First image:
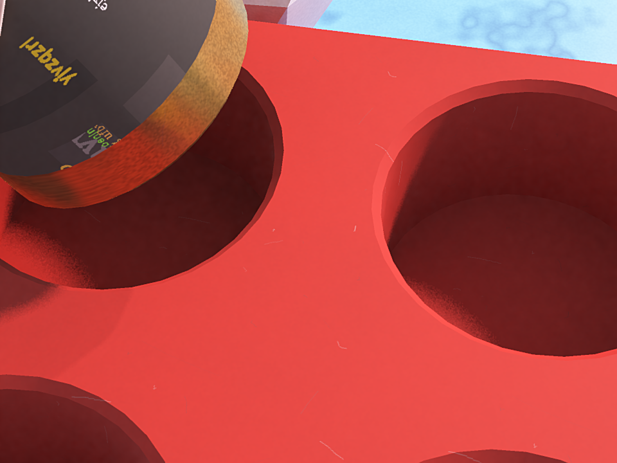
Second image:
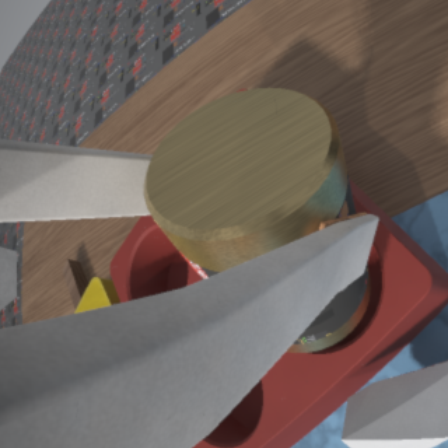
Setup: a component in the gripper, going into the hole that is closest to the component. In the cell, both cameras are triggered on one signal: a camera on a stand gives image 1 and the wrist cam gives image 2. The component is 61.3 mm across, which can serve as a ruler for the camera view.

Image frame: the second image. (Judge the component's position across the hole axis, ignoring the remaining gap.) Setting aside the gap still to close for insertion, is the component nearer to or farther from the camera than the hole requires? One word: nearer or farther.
nearer
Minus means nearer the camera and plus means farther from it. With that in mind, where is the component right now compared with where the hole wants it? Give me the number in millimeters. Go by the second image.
-2.9 mm
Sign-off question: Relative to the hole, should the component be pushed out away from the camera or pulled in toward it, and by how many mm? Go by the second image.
Out away from the camera, 2.9 mm
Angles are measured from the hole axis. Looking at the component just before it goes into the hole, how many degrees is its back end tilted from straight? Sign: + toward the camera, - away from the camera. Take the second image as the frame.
+13.5°
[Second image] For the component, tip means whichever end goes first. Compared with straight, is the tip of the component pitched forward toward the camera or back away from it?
The tip is pitched back away from the camera.
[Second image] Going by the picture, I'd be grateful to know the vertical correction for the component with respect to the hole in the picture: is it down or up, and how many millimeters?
Up, 5.4 mm
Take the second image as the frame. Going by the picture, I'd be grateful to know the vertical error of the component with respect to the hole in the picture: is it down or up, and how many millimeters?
Down, 5.4 mm
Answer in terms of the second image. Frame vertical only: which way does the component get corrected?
Toward the top
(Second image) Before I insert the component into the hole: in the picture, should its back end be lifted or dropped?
Dropped
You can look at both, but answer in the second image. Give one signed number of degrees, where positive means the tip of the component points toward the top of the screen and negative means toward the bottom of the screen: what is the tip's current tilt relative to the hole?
-24.1
